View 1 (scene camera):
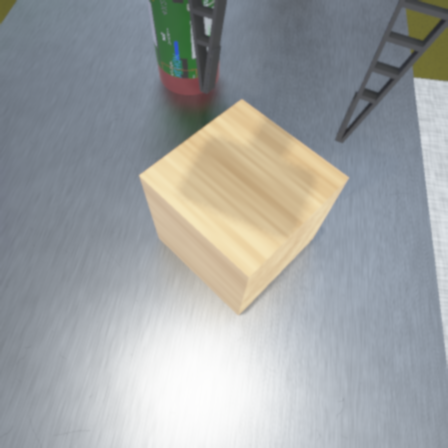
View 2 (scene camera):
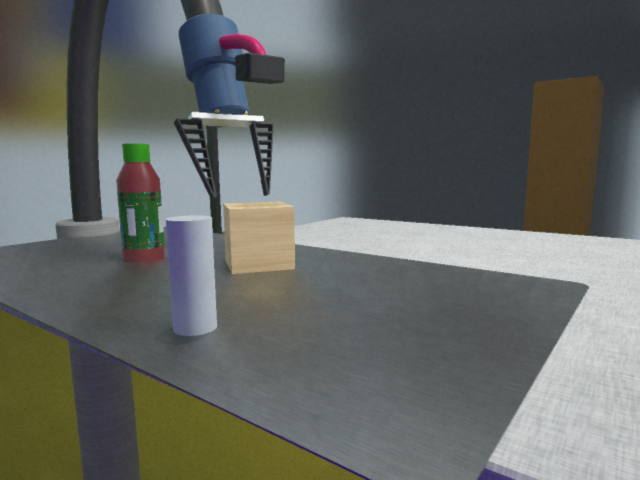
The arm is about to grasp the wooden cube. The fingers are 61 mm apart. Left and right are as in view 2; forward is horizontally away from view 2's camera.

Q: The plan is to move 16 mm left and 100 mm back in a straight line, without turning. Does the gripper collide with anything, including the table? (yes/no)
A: no
